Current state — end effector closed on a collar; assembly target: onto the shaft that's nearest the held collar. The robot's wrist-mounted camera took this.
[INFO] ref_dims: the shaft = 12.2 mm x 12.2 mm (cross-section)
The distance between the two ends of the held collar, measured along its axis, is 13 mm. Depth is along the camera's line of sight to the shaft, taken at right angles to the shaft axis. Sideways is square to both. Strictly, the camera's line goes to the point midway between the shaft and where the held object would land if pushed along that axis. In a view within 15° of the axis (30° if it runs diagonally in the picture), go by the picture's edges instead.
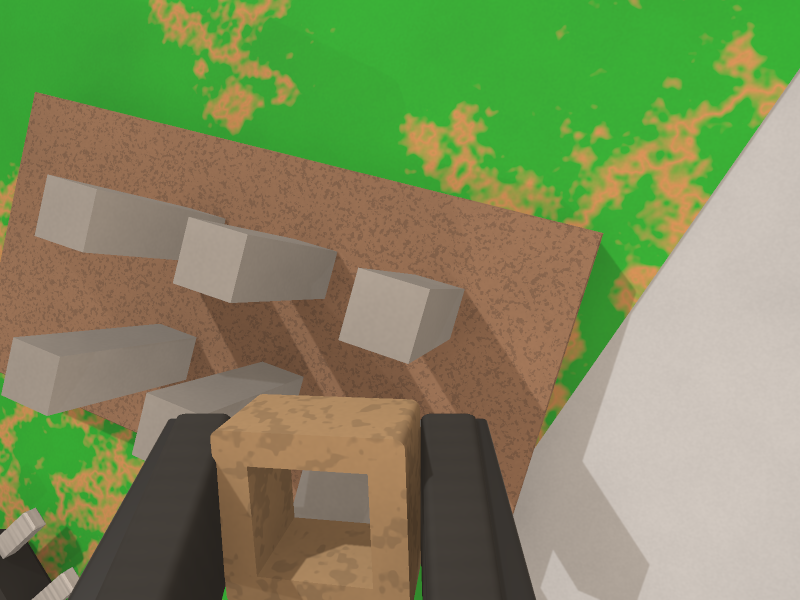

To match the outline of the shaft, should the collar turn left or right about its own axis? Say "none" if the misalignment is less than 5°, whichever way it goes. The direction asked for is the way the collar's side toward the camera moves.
right
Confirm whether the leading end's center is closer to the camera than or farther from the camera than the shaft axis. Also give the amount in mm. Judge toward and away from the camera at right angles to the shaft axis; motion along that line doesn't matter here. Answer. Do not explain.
8 mm closer
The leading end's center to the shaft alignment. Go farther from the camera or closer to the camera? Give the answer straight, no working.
farther
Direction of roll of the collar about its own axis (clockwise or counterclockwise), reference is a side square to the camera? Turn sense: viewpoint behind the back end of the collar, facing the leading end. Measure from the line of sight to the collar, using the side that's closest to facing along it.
counterclockwise
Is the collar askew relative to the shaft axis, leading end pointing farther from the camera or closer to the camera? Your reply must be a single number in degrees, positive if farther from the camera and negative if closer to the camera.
-3
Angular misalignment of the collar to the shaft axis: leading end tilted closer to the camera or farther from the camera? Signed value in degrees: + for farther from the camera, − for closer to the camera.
-3
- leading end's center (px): [340, 474]
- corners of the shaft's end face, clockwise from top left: [305, 458], [372, 486], [352, 555], [287, 525]
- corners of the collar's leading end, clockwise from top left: [256, 393], [419, 398], [423, 555], [269, 541]
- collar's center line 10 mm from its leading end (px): [318, 512]
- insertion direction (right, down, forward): [0.26, -0.02, 0.97]
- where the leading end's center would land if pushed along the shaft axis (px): [350, 464]
